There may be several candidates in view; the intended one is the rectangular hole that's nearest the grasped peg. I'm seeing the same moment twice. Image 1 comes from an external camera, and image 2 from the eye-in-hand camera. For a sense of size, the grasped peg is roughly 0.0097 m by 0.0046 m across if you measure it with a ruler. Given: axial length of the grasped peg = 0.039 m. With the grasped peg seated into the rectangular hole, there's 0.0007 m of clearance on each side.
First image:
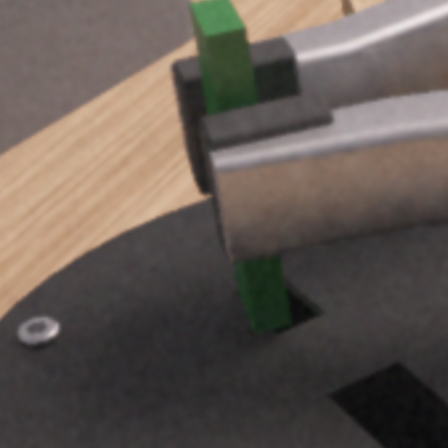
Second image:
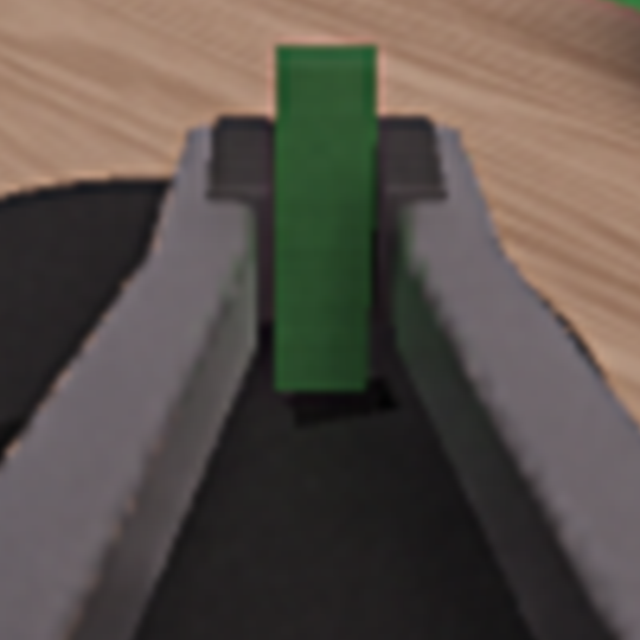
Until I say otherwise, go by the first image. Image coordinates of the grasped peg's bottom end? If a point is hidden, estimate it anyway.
(264, 308)
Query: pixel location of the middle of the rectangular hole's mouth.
(277, 302)
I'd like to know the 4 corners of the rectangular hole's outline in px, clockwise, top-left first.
(236, 292), (276, 275), (320, 313), (279, 331)
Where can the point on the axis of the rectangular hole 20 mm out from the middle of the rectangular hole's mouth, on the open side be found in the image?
(256, 164)
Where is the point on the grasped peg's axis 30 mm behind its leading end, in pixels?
(229, 91)
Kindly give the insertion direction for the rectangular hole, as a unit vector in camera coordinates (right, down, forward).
[0.11, 0.83, 0.55]
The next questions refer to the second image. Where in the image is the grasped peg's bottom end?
(320, 377)
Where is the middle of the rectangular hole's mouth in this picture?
(341, 397)
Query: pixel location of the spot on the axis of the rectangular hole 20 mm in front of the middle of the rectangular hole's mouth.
(345, 247)
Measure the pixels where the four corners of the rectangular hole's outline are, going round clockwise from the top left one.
(284, 389), (380, 371), (398, 404), (299, 424)
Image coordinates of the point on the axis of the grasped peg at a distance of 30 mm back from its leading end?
(324, 141)
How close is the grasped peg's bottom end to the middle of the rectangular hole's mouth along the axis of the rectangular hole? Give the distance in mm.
1.2 mm
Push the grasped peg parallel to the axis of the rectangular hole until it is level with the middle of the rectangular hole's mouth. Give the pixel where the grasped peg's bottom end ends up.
(320, 385)
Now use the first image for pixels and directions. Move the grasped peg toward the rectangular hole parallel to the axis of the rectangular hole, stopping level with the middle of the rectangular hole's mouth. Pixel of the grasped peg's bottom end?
(265, 315)
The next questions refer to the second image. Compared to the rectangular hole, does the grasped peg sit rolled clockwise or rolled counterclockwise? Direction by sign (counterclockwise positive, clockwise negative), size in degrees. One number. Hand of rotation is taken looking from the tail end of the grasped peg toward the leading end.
-16
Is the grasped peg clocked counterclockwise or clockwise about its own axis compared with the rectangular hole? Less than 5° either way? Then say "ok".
clockwise
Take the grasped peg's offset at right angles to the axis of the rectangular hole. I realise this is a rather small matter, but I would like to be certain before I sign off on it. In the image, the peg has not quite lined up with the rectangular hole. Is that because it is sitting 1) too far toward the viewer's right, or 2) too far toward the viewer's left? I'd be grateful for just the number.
2
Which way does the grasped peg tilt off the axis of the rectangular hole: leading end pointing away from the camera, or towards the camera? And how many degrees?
0°
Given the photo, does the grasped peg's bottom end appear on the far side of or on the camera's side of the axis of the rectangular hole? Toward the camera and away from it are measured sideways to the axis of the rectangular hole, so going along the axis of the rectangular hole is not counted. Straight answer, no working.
far side
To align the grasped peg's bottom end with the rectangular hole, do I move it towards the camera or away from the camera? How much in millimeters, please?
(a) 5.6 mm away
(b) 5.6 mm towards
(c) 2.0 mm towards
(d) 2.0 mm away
c
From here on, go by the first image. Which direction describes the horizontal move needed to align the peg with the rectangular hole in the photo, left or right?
Right
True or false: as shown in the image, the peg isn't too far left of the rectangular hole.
False
